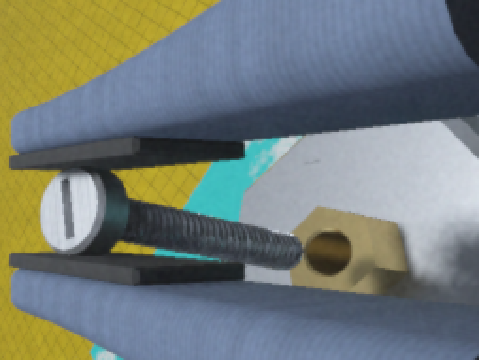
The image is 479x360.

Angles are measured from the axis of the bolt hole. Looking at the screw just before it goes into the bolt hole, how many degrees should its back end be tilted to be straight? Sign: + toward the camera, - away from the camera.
-7.8°
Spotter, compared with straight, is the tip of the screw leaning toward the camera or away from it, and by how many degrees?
Away from the camera, 7.8°
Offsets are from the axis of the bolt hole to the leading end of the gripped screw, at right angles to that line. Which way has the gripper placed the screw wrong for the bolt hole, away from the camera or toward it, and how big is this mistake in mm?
Toward the camera, 4.5 mm.
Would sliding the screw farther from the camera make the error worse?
No
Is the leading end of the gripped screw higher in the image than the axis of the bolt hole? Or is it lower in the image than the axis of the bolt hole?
lower
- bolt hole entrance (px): [326, 252]
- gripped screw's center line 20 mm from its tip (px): [194, 234]
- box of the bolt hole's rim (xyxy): [305, 230, 349, 274]
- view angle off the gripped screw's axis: 32.7°
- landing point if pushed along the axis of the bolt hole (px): [352, 263]
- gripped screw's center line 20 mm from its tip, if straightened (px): [179, 233]
